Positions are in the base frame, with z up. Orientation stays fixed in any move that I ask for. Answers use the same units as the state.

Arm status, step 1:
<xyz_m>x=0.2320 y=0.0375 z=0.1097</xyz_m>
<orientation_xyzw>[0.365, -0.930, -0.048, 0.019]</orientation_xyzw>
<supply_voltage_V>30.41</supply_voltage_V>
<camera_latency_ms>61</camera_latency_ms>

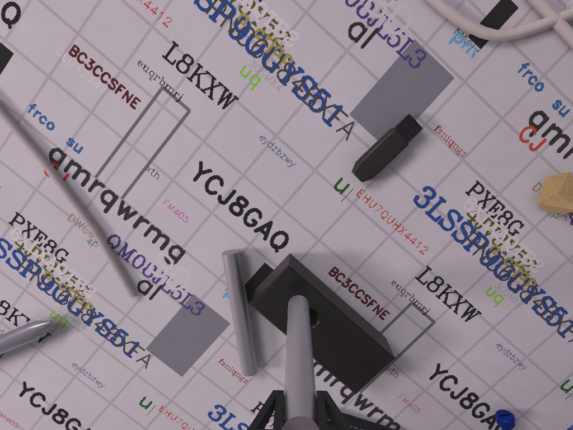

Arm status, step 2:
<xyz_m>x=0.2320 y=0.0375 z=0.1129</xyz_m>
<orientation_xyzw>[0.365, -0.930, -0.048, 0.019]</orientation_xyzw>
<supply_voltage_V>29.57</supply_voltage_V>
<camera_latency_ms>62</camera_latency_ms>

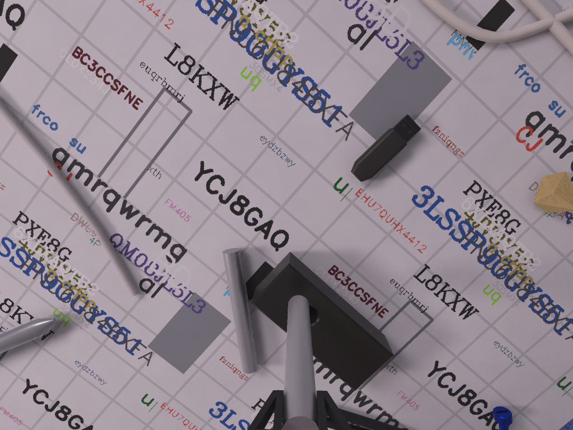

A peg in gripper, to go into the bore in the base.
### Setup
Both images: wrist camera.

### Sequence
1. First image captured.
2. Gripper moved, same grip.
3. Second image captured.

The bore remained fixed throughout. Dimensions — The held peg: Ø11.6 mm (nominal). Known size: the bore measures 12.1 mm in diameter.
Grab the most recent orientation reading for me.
[0.365, -0.930, -0.048, 0.019]
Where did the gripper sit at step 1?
x=0.2320 y=0.0375 z=0.1097
